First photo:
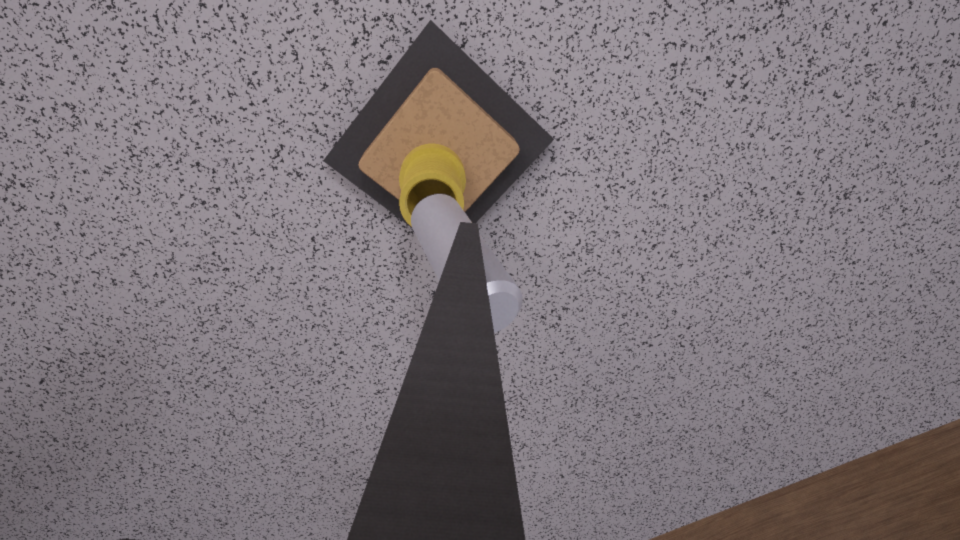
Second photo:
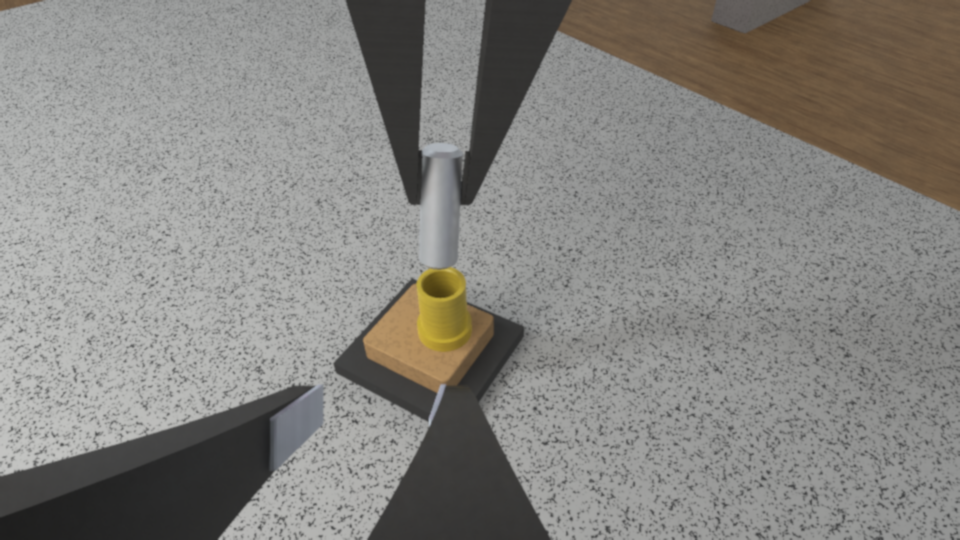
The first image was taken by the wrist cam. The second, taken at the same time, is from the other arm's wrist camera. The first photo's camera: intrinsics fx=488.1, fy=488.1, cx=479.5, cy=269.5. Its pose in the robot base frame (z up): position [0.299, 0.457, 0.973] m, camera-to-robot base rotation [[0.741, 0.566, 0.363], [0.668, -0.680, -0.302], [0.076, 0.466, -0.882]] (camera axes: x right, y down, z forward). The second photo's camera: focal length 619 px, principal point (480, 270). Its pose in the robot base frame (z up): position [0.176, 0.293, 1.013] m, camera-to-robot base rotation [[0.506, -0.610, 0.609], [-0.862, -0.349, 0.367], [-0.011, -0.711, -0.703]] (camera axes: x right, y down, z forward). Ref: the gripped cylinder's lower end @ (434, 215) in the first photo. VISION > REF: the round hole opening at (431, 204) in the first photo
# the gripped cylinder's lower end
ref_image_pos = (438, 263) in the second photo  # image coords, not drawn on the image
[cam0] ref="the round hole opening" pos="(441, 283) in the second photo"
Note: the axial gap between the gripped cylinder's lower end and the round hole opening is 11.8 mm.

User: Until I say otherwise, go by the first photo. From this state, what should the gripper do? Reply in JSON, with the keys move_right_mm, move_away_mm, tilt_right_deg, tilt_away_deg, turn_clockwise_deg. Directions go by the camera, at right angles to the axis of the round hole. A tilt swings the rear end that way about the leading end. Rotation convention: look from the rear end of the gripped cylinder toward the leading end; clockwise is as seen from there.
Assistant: {"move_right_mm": -1.1, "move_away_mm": 0.6, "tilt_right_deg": -17, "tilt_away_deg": -7, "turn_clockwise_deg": 0}
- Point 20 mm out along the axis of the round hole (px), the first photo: (431, 226)
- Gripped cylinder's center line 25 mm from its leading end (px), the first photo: (459, 255)
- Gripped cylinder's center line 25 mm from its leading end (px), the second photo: (440, 210)
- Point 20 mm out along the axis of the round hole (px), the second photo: (438, 251)
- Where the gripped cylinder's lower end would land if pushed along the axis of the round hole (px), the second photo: (439, 281)
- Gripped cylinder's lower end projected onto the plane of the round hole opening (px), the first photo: (435, 202)

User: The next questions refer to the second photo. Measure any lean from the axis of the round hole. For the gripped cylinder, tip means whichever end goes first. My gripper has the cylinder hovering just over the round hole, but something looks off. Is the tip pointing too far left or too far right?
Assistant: Too far left.

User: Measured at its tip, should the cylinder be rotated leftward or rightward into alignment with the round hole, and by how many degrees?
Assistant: Rightward, 6°
